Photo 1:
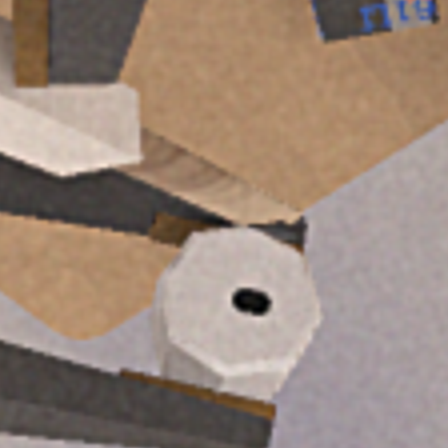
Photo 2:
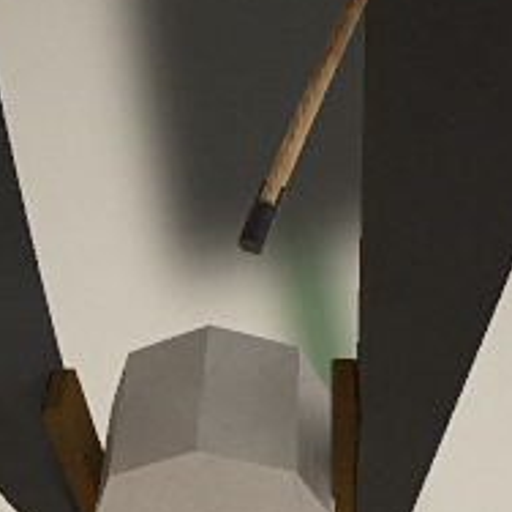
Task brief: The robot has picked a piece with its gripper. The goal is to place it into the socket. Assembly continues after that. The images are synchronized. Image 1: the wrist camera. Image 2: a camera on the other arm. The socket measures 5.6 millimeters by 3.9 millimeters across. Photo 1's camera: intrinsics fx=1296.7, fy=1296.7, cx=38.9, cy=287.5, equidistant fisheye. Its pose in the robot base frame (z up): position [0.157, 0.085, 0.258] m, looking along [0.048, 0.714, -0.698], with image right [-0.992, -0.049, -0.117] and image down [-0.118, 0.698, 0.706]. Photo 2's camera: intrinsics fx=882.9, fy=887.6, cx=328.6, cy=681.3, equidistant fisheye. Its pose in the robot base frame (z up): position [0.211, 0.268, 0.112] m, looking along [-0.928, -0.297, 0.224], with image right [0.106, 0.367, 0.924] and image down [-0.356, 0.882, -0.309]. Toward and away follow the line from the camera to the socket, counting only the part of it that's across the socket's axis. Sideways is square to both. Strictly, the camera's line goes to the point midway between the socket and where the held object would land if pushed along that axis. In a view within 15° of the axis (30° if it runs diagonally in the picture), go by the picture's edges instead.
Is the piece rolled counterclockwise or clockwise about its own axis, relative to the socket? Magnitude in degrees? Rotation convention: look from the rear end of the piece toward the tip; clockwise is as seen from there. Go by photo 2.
Counterclockwise, 12°
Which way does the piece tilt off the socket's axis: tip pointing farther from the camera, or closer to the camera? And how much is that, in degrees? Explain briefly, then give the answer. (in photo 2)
Tip at (250, 246)
30 mm back along its center line: (329, 59)
If it were straight, that would be at (262, 120)
The difference has a component of 84.2 px closer to the camera
At about 5.78 px/mm, that's 84.2 / 5.78 = 14.6 mm
Its rear end leans asin(14.6 / 30) = 29° that way, so its tip points farther from the camera
Answer: Farther, 29°
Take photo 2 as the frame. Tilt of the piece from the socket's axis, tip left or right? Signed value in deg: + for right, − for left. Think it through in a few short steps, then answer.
Tip at (250, 246)
30 mm back along its center line: (329, 59)
If it were straight, that would be at (262, 120)
The difference has a component of 57.3 px right
At about 7.18 px/mm, that's 57.3 / 7.18 = 8.0 mm
Its rear end leans asin(8.0 / 30) = 15° that way, so its tip points left
Answer: -15
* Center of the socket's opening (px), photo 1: (251, 301)
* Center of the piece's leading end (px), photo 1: (287, 226)
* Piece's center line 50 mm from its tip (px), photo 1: (90, 129)
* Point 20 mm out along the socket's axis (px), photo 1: (275, 240)
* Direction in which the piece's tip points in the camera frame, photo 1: [0.51, 0.12, 0.85]
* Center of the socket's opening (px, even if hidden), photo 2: (229, 403)
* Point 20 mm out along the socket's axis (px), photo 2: (239, 276)
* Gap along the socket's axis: 26.1 mm
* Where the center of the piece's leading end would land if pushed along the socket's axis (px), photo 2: (237, 406)
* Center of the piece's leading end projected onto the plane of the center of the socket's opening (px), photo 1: (254, 307)
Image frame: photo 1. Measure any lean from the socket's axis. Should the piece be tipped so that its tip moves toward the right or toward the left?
Its tip should move toward the left.
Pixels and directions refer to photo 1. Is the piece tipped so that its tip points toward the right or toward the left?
Its tip points toward the right.
